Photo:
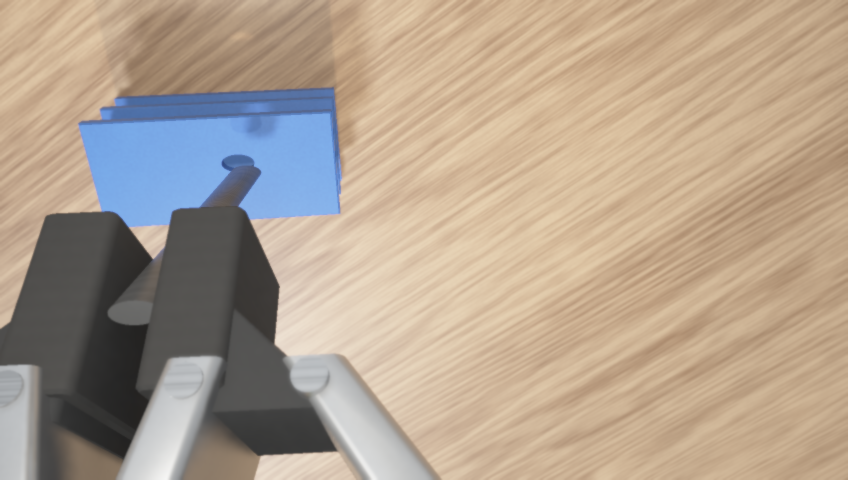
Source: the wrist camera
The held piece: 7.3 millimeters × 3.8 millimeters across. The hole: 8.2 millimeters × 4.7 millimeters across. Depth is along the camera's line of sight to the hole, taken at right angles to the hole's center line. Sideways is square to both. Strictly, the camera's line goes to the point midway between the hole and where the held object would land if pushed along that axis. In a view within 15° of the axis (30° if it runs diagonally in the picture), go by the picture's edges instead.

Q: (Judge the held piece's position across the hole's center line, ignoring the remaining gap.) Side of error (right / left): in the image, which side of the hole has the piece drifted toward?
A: Right
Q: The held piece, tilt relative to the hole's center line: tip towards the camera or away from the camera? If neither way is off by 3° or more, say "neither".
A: neither
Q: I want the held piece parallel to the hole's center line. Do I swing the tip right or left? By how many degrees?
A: left, 4.8°
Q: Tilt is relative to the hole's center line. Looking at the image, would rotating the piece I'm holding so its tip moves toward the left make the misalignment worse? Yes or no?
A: No
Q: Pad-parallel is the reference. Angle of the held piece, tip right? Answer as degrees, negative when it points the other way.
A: -0.8
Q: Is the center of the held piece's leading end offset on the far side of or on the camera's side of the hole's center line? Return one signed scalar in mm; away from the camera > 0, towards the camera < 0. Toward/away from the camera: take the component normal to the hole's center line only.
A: -2.2
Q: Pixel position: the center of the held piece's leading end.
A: [246, 172]
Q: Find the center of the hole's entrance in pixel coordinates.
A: [237, 163]
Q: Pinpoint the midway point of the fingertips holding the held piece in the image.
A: [175, 254]
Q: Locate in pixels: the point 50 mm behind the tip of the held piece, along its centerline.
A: [179, 256]
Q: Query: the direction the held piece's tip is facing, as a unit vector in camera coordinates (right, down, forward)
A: [-0.05, -0.37, 0.93]
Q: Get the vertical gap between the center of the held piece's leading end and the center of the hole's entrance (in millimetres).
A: 9.1 mm
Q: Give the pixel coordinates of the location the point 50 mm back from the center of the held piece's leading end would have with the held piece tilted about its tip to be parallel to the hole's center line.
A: [200, 273]
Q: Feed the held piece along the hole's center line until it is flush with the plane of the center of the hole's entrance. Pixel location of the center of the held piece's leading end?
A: [251, 160]
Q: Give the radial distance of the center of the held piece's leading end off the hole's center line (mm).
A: 3.5 mm
